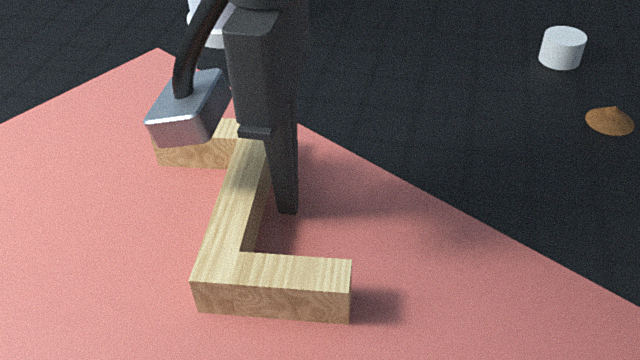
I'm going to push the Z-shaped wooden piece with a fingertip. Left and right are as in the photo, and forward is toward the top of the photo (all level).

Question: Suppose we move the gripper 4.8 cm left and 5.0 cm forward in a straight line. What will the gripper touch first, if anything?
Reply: The Z-shaped wooden piece
